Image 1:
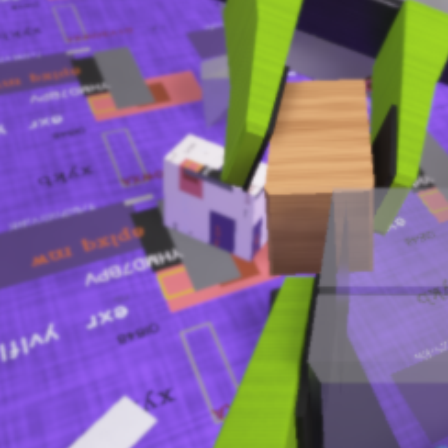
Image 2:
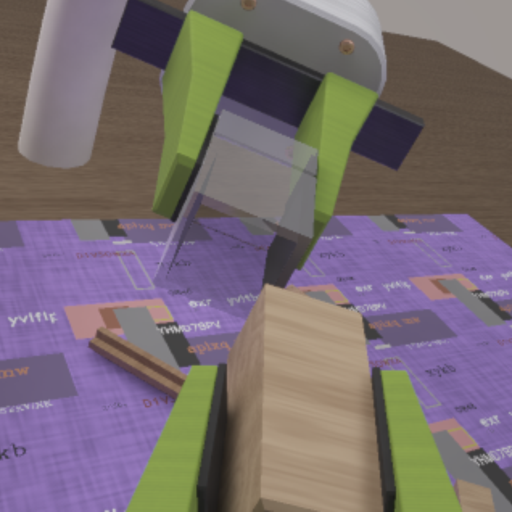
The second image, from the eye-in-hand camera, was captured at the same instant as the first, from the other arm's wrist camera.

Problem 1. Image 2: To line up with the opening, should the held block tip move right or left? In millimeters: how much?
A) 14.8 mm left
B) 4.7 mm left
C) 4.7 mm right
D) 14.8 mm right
A
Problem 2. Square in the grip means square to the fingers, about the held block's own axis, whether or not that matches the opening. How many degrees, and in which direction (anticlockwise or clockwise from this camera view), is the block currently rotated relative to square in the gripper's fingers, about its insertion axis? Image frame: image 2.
22°, clockwise
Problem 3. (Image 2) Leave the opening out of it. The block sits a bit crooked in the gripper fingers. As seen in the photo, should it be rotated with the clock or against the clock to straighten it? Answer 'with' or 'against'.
against
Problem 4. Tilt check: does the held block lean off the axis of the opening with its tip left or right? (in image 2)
left
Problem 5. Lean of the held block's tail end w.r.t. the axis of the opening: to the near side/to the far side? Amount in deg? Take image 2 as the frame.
2° to the far side
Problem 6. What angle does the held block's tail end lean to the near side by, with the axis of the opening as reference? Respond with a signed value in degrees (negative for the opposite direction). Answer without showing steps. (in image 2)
-2
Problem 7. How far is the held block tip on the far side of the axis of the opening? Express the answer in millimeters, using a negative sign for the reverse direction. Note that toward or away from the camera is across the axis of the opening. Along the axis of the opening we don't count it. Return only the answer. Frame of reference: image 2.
8.0
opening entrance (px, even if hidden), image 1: [407, 248]
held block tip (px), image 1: [320, 234]
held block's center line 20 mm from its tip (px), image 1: [321, 174]
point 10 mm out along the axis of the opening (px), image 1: [407, 214]
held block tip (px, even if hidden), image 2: [293, 331]
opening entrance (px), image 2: [230, 262]
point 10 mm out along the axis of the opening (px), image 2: [223, 293]
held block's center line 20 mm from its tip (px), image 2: [295, 414]
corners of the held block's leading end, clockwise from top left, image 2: [268, 285], [354, 311], [316, 373], [234, 349]
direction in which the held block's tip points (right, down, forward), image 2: [-0.03, -0.48, 0.88]
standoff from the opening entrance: 8.6 mm
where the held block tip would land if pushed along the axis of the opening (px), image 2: [295, 302]
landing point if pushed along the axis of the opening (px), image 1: [315, 264]
